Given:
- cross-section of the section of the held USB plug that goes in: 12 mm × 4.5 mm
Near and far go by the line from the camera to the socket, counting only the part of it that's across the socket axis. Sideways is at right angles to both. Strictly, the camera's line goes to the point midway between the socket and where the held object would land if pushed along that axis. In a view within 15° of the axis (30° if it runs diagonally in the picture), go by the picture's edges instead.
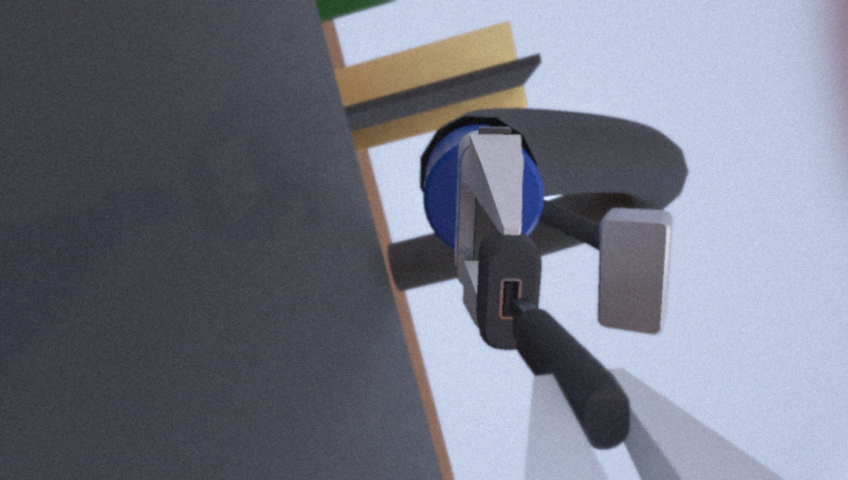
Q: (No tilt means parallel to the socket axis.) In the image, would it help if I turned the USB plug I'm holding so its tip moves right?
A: Yes
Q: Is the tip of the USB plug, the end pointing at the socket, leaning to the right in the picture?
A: No
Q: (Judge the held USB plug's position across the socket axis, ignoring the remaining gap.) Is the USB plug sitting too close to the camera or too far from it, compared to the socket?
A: Too close
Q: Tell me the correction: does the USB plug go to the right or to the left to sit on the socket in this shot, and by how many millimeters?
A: To the left, 0.8 millimeters
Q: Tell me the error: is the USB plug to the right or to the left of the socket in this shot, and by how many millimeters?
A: To the right, 0.8 millimeters
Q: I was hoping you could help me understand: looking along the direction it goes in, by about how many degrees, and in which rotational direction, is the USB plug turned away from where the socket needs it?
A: 5° counterclockwise
